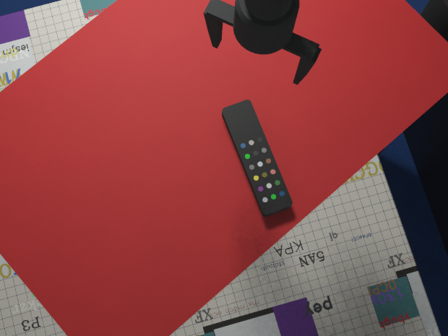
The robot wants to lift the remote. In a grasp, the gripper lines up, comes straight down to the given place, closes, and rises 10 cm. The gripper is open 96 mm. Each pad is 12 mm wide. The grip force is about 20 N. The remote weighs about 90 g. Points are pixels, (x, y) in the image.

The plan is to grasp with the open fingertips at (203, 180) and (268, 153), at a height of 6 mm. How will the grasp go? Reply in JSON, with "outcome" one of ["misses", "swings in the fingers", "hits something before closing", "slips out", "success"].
{"outcome": "hits something before closing"}
